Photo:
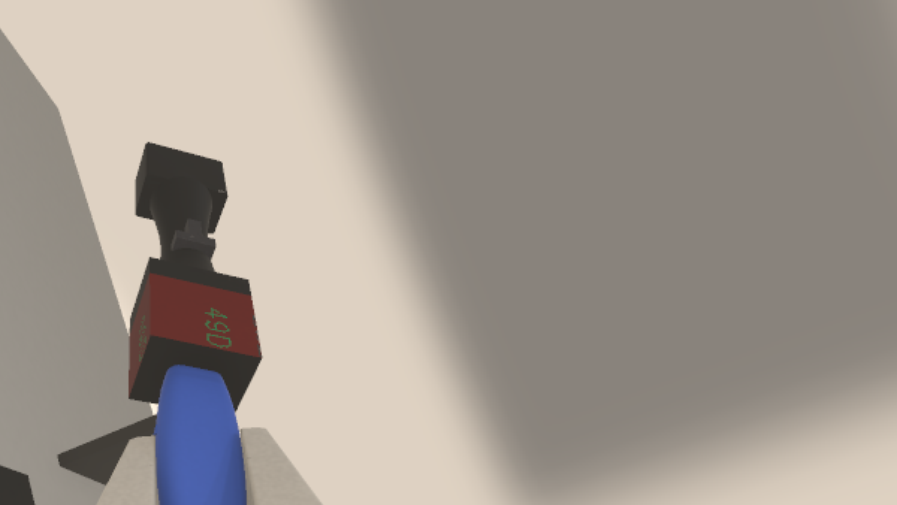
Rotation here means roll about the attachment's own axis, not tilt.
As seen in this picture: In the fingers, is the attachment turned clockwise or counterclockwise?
clockwise
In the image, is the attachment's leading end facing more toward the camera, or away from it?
away
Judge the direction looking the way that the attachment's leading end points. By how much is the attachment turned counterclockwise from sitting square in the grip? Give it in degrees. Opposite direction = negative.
-21
